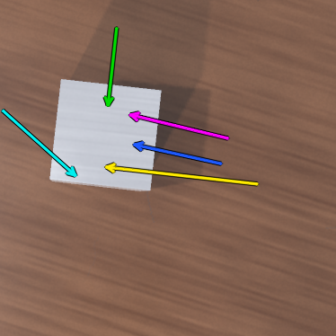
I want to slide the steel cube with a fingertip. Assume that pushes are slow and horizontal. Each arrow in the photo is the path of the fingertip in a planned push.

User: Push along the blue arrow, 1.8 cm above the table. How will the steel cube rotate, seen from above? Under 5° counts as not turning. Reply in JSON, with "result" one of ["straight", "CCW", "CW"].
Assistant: {"result": "straight"}
